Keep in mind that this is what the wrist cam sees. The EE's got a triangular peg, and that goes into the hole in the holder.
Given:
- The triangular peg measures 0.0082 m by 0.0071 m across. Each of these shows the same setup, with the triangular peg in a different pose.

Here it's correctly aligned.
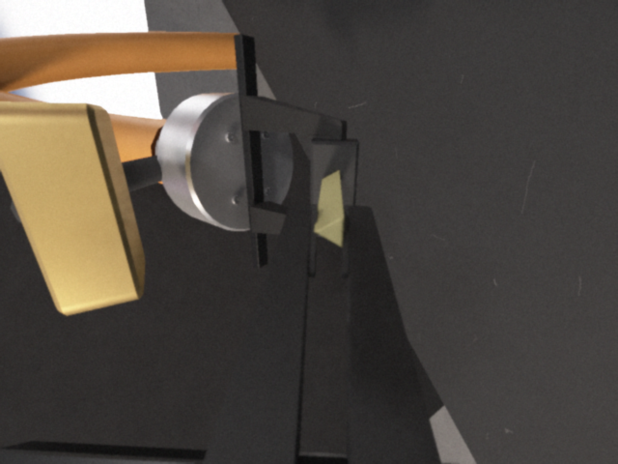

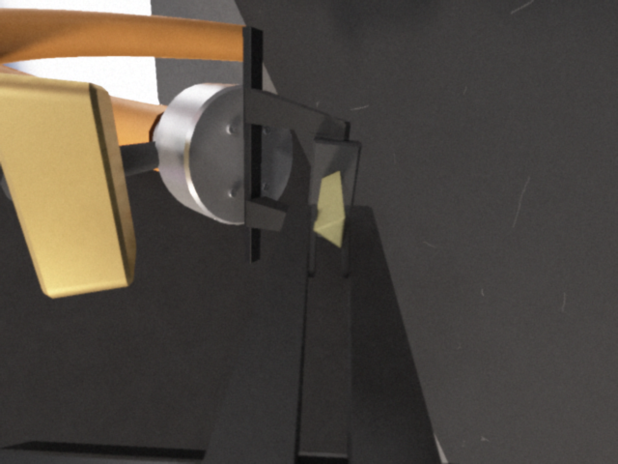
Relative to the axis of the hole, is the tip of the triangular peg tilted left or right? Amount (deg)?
0 degrees
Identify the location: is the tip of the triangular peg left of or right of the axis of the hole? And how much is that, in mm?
0.0 mm
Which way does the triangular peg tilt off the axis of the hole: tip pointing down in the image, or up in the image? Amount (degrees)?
0 degrees
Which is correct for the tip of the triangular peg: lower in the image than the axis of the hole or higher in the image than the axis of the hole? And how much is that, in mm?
0.0 mm
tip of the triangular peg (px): x=332, y=179

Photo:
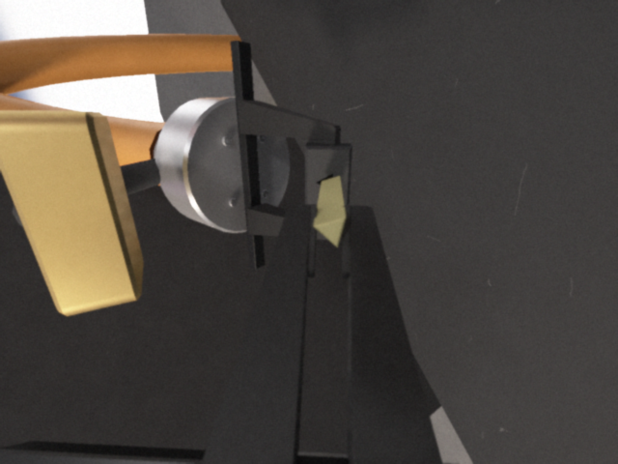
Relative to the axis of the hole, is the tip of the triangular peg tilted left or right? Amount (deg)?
0 degrees
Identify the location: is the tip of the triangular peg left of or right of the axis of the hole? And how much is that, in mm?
right, 2.3 mm
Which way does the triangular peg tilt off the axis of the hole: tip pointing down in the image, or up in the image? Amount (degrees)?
down, 2 degrees
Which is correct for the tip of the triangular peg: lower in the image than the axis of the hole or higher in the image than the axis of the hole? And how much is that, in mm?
higher, 0.3 mm
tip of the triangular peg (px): x=332, y=183

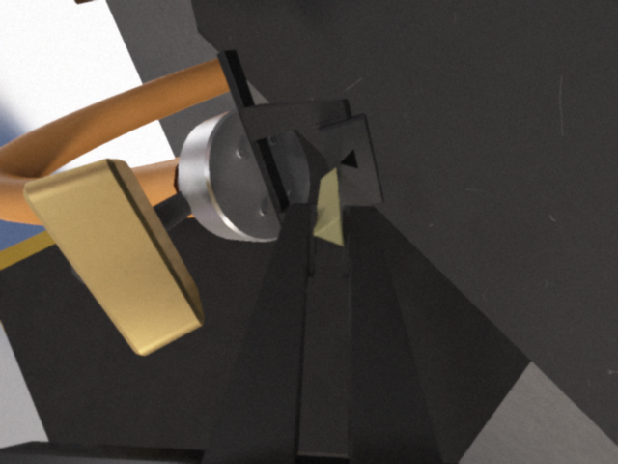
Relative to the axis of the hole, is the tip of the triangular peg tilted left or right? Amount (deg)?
0 degrees
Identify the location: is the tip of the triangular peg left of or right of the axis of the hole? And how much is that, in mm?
left, 7.7 mm
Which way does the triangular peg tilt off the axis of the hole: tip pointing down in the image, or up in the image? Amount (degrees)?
down, 1 degree
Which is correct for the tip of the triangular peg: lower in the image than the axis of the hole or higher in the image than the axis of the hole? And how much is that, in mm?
lower, 7.2 mm
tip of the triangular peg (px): x=331, y=177

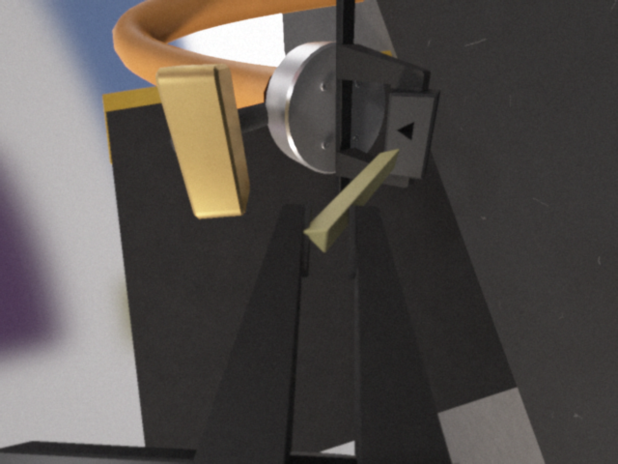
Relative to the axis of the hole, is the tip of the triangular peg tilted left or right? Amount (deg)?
right, 6 degrees
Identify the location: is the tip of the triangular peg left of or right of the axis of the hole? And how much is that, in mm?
left, 1.3 mm
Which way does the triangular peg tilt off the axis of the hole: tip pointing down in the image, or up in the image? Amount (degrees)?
up, 3 degrees
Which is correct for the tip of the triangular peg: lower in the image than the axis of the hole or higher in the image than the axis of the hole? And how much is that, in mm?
lower, 3.8 mm
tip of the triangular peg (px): x=391, y=156

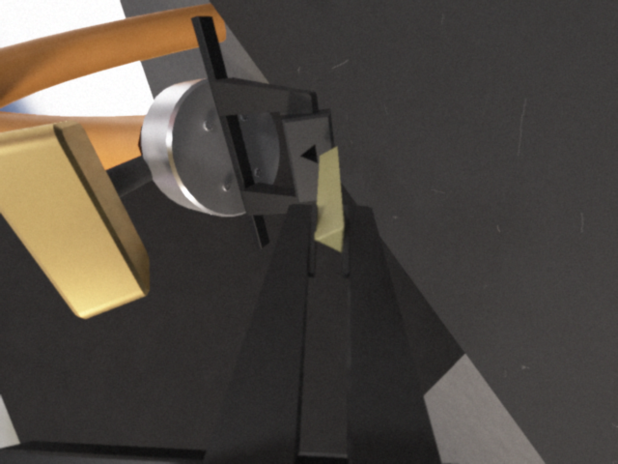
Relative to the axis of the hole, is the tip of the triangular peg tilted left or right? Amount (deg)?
0 degrees
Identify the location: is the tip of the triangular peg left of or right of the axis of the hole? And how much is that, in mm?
right, 8.7 mm
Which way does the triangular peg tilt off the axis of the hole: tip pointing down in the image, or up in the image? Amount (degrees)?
up, 5 degrees
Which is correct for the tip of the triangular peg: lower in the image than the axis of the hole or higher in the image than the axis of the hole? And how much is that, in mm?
higher, 1.0 mm
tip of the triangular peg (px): x=331, y=155
